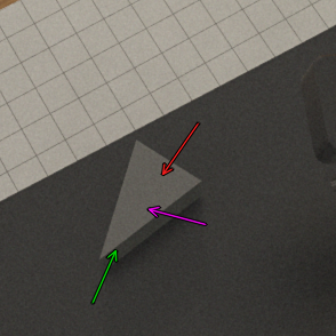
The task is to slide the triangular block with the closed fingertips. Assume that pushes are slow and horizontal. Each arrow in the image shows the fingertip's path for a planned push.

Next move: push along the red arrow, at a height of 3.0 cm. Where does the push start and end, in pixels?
From [198, 123] to [163, 174]

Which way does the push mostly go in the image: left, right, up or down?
down

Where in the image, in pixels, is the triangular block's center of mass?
[147, 199]

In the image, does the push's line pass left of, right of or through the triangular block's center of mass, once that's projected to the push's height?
Through it

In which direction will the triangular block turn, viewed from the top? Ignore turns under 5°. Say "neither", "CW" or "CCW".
neither
